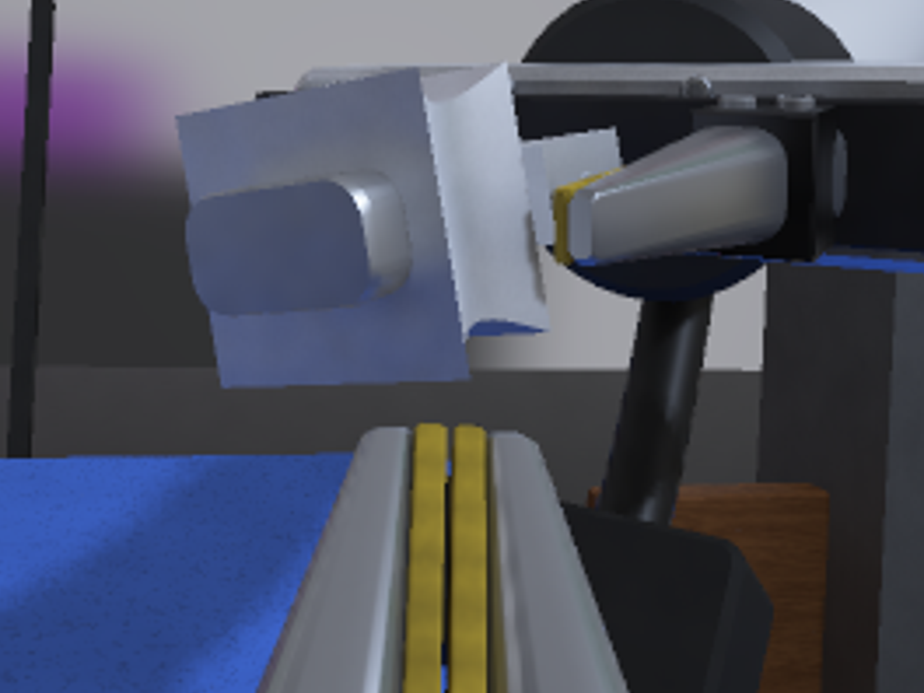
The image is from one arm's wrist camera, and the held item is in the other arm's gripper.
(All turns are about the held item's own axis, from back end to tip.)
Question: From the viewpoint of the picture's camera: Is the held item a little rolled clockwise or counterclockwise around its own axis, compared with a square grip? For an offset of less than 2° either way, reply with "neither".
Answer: Counterclockwise
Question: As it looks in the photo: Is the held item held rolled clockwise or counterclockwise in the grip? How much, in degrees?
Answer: Counterclockwise, 10°
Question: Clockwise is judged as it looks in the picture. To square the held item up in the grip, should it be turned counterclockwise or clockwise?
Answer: Clockwise
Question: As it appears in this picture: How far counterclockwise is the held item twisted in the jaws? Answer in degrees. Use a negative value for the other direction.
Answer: 10
